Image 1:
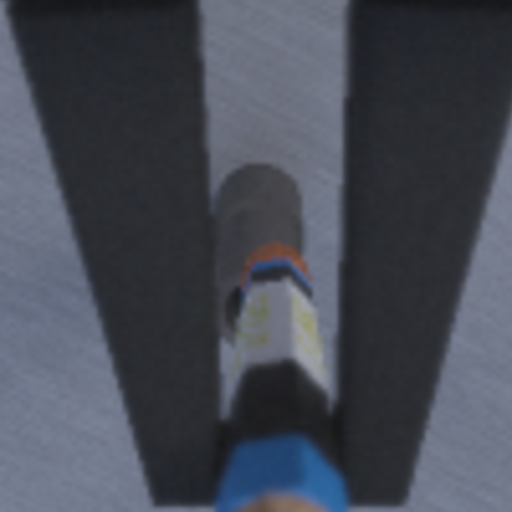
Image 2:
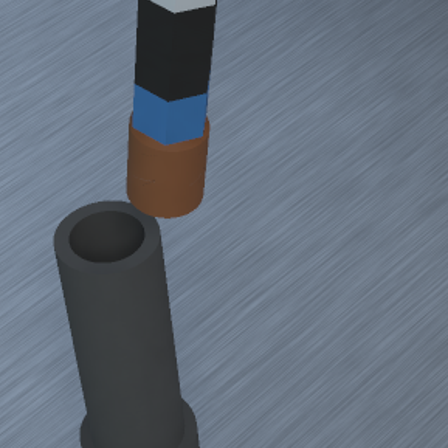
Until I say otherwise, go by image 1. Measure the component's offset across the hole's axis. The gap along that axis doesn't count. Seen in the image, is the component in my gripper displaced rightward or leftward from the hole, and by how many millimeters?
Rightward, 3.4 mm
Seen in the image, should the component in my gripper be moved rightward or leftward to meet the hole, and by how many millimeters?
Leftward, 3.4 mm
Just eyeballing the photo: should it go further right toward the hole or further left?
It should go further left.
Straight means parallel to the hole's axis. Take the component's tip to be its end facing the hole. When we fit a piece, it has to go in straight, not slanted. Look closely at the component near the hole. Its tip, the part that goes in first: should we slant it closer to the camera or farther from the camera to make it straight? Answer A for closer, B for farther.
A
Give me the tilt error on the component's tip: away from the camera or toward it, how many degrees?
Away from the camera, 8°
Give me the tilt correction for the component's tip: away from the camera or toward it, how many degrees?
Toward the camera, 8°
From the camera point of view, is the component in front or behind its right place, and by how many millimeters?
In front, 11.1 mm
